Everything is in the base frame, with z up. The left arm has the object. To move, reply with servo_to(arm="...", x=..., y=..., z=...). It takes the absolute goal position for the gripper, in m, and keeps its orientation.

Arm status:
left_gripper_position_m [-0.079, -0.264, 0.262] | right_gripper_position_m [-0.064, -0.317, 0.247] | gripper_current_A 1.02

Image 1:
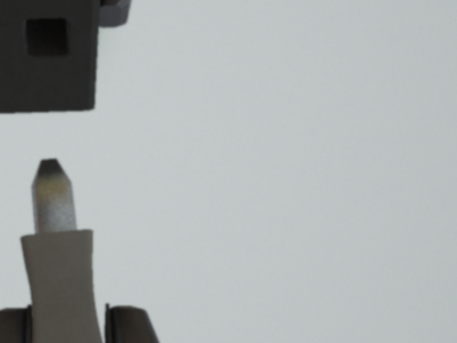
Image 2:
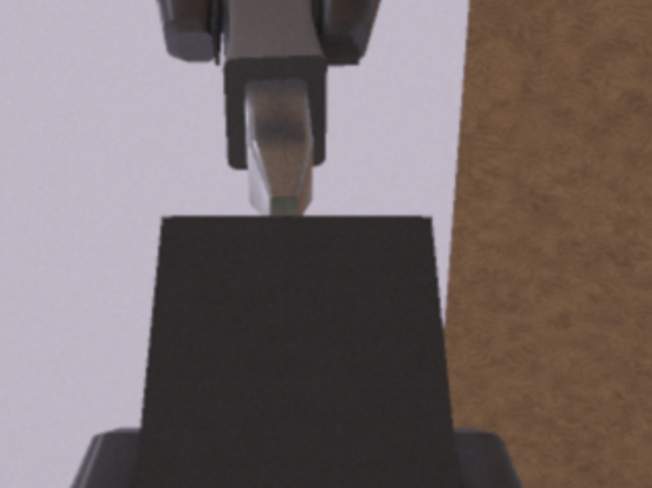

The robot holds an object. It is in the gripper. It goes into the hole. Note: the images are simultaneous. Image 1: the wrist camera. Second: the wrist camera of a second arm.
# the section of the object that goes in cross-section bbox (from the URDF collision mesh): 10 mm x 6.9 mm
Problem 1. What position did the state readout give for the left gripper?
[-0.079, -0.264, 0.262]
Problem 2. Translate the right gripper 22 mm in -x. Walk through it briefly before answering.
Now at [-0.064, -0.317, 0.247]
Move by [-0.022, 0.000, 0.000]
x: -0.064 - 0.022 = -0.086
y: -0.317 + 0.000 = -0.317
z: 0.247 + 0.000 = 0.247
=> servo_to(arm="right", x=-0.086, y=-0.317, z=0.247)
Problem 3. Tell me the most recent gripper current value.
1.02 A
